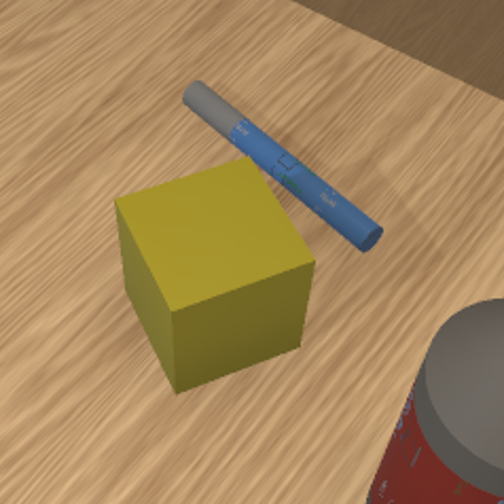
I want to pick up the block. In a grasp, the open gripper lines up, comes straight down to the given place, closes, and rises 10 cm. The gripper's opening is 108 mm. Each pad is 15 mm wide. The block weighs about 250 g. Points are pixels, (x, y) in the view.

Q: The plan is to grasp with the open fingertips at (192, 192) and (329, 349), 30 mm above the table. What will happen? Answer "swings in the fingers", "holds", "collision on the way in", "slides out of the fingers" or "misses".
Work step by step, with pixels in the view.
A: Way in: clear.
The fingers overlap it by 38 mm from their tips.
Width at the pads: 66 mm
Once gripped, the pads press on it about 5° from head-on.
Weight: about 250 g
Center of mass: (211, 277), 25 mm horizontally from the middle of where it's gripped
The pads can hold that.
Answer: holds
